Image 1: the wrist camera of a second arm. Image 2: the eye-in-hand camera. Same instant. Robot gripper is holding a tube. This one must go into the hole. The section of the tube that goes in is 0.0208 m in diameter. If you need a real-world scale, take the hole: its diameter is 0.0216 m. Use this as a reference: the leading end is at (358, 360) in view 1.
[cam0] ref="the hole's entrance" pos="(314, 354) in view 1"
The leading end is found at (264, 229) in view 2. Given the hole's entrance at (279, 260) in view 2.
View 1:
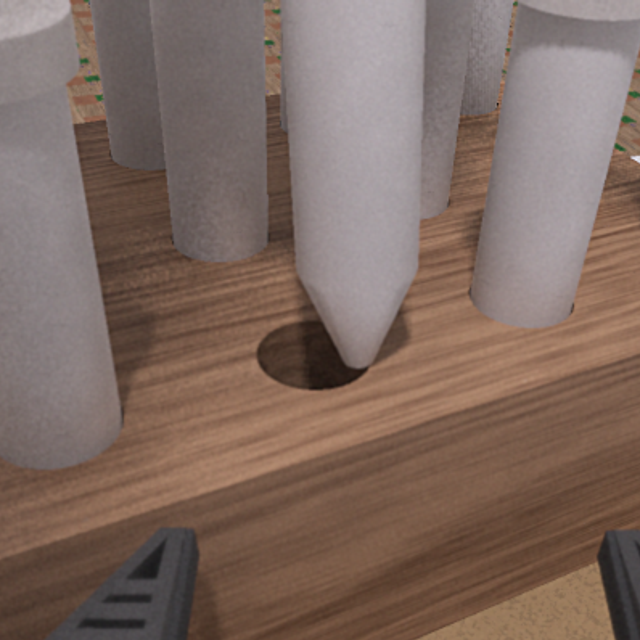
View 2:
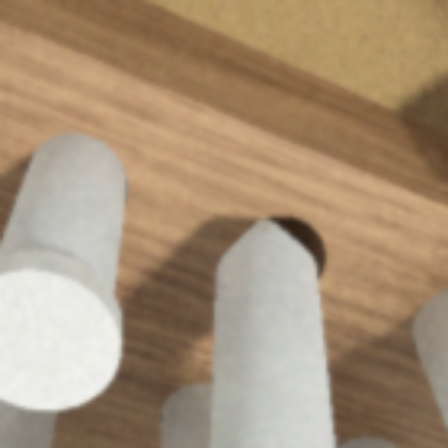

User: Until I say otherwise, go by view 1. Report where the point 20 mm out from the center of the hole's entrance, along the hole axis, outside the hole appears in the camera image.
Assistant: (316, 259)

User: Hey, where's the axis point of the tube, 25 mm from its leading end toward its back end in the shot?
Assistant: (356, 230)

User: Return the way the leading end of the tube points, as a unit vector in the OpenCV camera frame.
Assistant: [0.02, 0.82, 0.57]

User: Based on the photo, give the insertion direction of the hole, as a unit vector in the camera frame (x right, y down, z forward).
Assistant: [-0.04, 0.74, 0.67]

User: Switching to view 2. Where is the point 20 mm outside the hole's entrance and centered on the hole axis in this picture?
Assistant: (287, 304)

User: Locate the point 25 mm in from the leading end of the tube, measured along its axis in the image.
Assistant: (267, 297)

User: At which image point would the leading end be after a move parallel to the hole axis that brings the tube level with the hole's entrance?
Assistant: (264, 228)

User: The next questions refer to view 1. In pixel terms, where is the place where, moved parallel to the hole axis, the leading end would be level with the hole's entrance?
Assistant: (358, 362)

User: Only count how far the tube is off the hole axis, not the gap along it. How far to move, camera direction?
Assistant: 2.1 mm away from the camera.

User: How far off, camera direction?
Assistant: 2.1 mm too close to the camera.

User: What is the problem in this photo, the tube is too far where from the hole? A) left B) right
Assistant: B

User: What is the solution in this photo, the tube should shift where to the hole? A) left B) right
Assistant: A

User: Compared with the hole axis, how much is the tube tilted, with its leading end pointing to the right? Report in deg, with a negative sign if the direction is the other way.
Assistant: 4

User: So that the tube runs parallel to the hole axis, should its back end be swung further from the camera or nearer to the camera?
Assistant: Nearer

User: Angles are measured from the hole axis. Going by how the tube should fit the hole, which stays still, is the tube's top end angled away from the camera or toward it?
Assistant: The top end is angled 7 degrees away from the camera.
